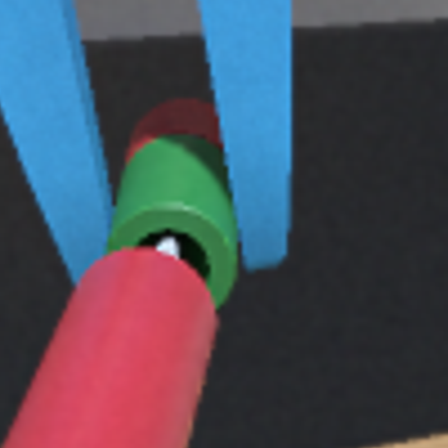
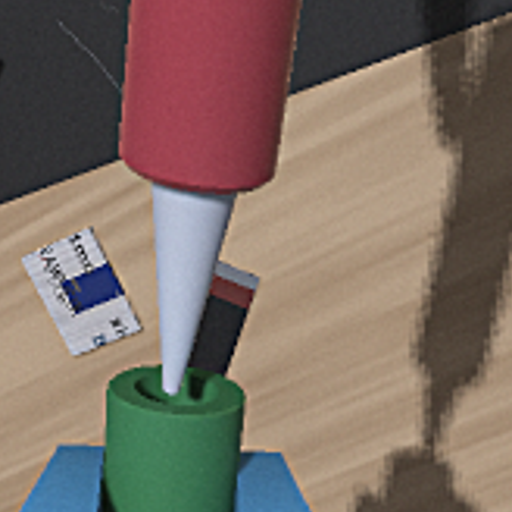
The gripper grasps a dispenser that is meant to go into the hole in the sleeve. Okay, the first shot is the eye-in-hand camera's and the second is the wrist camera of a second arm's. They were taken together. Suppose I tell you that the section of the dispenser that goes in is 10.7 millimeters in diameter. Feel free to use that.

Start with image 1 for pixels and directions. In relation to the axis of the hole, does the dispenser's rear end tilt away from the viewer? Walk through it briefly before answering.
If it were straight, the dispenser would be seen about 22° from end-on
It's seen about 19° from end-on
Its rear end leans 22 - 19 = 3° toward the viewer, so its tip points away from the viewer
Answer: No

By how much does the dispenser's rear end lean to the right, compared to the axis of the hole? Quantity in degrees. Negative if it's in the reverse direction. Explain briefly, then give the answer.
Tip at (168, 246)
50 mm back along its center line: (119, 387)
If it were straight, that would be at (142, 411)
The difference has a component of 26.6 px to the left
At about 8.74 px/mm, that's 26.6 / 8.74 = 3.0 mm
Its rear end leans asin(3.0 / 50) = 3° that way, so its tip points to the right
Answer: -3

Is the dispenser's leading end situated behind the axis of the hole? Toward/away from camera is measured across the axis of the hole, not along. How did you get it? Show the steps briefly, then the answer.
Image 1: tip at (168, 246), hole at (169, 269)
Image 2: tip at (171, 390), hole at (176, 388)
Let g be the gap along the axis, d the offset away from image 1's camera, and s the offset to the right in image 1
s ≈ -0.5 mm
In image 1 it looks -2.9 mm out along the axis: 0.38 g + 0.92 d = -2.9
In image 2 it looks -0.2 mm out along the axis: 0.94 g + 0.34 d + 0.11 s = -0.2
Solving: g = 1.2 mm, d = -3.6 mm
Answer: No

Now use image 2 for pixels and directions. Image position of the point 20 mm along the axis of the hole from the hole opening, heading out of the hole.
(188, 232)

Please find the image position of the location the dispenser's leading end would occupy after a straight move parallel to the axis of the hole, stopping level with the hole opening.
(170, 398)

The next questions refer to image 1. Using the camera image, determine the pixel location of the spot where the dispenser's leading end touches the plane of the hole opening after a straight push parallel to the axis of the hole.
(169, 243)

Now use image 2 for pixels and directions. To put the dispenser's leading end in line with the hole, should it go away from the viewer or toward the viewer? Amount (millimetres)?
3.6 mm away

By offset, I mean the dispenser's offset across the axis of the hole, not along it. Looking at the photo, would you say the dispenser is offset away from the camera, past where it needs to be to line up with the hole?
No
